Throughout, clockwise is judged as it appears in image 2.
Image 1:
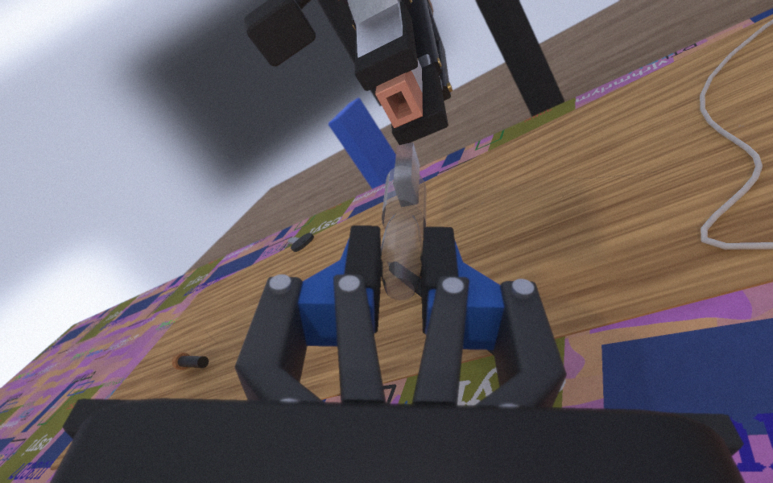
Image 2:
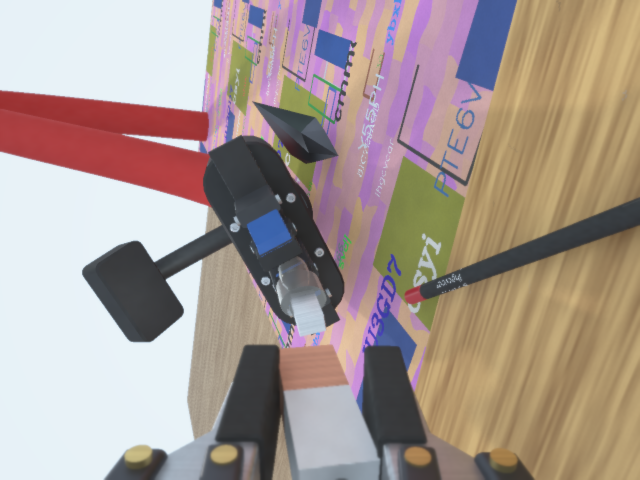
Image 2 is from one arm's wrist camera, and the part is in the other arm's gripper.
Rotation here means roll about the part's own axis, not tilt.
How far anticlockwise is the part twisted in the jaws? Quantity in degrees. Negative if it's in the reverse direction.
-16
